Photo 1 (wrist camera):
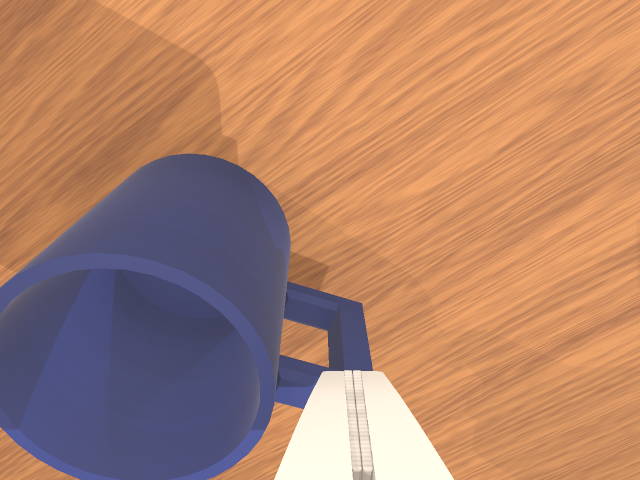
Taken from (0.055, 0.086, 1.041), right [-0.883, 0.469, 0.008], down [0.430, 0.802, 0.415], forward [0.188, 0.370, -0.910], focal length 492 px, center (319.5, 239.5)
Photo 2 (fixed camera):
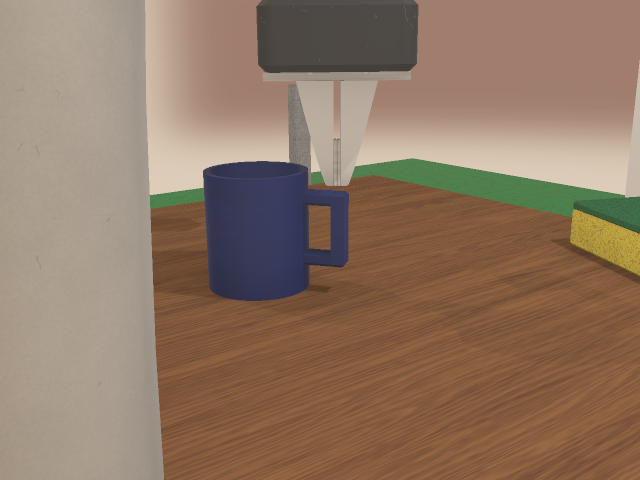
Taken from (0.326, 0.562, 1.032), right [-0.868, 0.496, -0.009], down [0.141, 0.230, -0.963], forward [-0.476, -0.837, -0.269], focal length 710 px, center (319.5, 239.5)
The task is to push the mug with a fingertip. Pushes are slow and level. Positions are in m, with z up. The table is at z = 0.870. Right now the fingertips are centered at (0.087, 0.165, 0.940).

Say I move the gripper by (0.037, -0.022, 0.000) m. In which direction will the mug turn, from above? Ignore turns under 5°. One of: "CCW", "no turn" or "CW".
no turn
